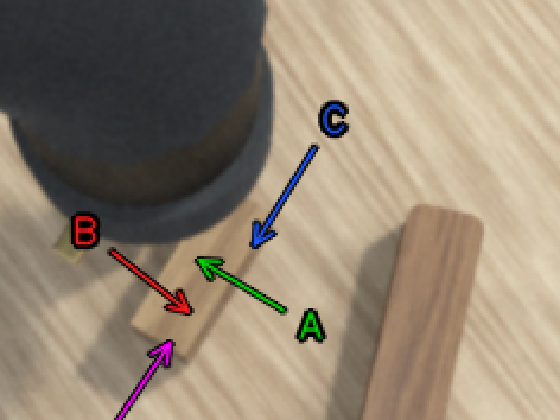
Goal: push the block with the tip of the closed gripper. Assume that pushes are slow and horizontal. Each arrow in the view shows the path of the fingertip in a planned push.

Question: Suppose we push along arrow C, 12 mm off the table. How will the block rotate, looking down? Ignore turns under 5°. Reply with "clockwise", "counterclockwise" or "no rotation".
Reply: clockwise
